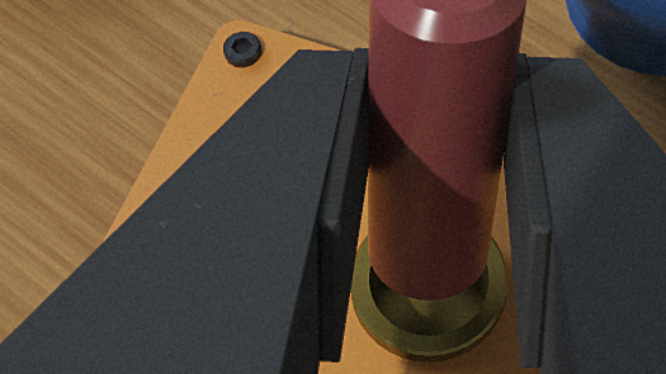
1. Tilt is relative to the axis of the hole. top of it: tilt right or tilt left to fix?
left
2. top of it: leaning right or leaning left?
right
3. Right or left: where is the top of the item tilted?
right
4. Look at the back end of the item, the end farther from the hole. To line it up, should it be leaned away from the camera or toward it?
Toward it
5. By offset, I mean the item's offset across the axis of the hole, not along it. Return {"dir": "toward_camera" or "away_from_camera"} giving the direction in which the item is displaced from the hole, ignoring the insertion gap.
{"dir": "toward_camera"}
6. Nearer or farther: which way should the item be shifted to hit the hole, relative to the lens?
Farther
